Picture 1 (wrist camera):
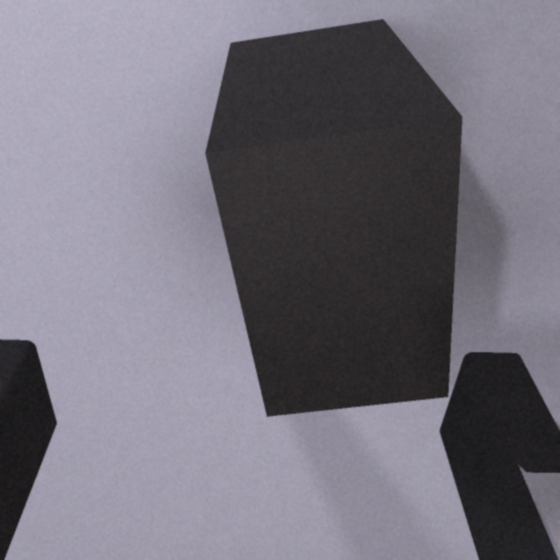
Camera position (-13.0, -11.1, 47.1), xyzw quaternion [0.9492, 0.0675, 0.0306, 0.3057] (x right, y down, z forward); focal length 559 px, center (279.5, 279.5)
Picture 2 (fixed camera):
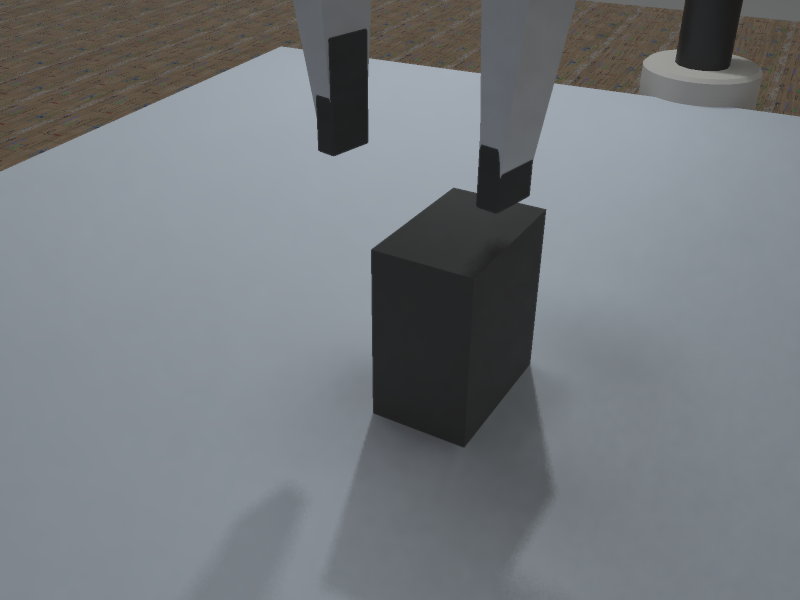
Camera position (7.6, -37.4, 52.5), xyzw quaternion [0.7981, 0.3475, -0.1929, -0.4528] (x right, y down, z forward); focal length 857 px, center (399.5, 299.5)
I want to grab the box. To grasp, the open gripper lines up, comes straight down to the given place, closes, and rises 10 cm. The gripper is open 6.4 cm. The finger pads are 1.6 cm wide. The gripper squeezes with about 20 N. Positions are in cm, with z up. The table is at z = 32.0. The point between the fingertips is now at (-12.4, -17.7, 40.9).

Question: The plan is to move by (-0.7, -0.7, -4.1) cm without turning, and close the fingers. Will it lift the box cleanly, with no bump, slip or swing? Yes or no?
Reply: No

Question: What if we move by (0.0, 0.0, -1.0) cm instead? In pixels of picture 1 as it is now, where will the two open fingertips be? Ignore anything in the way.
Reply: (66, 343) and (435, 353)

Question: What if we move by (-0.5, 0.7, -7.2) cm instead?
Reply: (117, 156) and (368, 166)

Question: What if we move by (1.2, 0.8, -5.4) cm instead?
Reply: (171, 193) and (447, 203)
